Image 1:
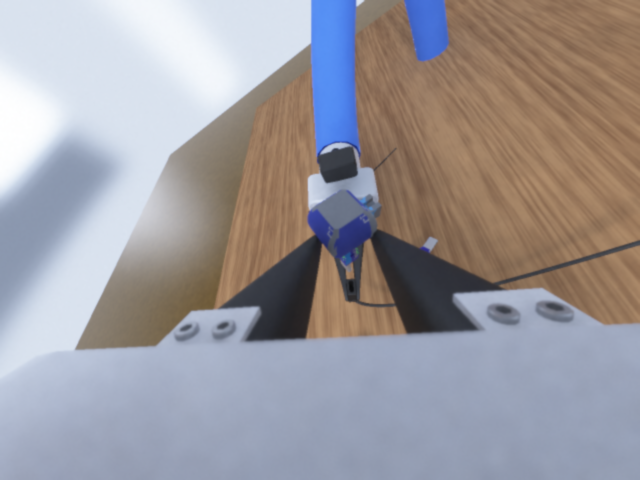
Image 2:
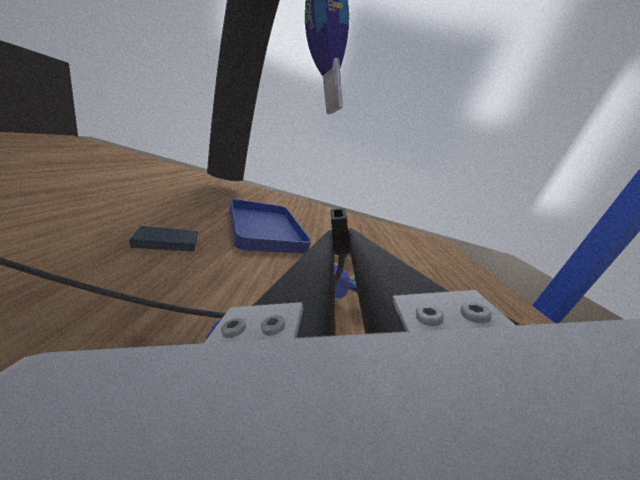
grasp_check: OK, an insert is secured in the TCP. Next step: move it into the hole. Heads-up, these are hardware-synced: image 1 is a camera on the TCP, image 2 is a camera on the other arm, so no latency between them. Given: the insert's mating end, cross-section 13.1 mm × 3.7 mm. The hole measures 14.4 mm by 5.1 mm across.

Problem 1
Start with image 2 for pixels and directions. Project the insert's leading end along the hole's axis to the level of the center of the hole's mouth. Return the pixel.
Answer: [343, 210]

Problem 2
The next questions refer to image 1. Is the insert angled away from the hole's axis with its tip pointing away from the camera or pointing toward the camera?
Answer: away

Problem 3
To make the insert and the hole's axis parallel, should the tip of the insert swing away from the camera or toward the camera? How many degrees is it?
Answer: 9.1 degrees toward

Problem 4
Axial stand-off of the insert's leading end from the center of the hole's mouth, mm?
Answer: 53.2 mm

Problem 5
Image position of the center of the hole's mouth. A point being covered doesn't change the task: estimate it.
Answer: [351, 286]

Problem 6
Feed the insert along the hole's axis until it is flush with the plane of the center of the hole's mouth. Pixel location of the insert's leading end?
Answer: [348, 290]

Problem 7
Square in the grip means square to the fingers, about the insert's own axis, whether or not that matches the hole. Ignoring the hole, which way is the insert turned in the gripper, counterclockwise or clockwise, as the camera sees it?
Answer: It's turned counterclockwise in the gripper.

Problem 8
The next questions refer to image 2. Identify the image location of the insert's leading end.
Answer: [334, 110]

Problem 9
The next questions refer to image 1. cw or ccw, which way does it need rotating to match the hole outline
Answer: cw

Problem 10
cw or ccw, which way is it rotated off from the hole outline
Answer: ccw

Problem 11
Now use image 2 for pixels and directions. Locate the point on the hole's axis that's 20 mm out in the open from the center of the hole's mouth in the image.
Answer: [335, 179]

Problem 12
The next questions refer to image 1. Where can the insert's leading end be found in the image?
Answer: [346, 266]

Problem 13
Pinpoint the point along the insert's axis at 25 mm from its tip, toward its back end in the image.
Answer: [344, 255]

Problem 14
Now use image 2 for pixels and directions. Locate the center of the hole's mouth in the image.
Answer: [338, 213]

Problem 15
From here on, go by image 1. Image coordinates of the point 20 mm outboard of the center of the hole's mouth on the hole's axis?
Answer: [350, 278]

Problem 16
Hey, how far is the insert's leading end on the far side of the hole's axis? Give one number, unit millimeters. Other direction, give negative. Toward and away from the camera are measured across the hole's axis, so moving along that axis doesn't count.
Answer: -4.3

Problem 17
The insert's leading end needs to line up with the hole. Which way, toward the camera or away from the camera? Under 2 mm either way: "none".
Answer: away

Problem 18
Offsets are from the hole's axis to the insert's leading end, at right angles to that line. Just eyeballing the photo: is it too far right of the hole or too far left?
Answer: It's too far left.
